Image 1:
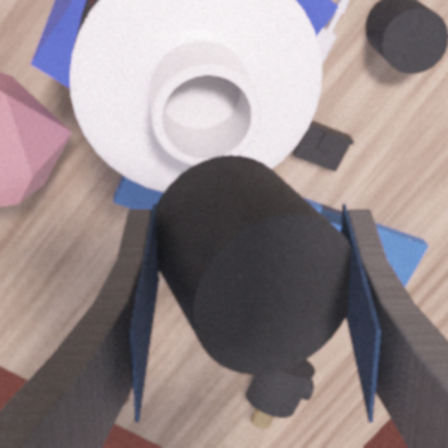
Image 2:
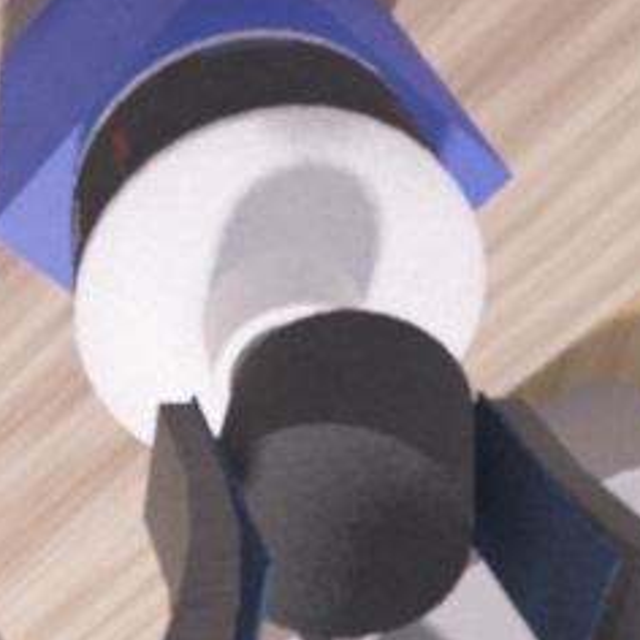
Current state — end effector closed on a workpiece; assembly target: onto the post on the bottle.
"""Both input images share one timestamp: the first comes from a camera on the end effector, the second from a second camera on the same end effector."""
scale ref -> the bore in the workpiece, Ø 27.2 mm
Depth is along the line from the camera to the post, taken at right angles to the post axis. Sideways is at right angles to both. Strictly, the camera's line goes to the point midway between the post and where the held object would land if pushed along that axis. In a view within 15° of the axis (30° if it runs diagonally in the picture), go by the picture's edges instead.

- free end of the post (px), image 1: (207, 117)
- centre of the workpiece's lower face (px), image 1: (221, 225)
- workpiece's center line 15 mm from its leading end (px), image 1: (249, 260)
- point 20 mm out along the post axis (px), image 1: (216, 153)
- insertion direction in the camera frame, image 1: [-0.12, -0.34, 0.93]
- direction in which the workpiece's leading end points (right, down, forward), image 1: [-0.36, -0.28, 0.89]
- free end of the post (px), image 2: (298, 379)
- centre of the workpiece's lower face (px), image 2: (348, 411)
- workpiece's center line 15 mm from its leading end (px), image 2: (338, 474)
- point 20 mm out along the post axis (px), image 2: (319, 448)
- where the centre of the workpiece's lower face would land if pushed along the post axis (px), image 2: (311, 311)
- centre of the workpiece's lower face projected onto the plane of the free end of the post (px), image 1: (207, 162)

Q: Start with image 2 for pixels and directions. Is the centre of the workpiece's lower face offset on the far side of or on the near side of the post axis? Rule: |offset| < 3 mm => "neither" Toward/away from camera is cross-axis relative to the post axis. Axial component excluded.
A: near side

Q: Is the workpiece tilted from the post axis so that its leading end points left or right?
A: right

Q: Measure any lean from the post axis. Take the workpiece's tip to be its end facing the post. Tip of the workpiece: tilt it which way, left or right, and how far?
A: 13.7° to the left
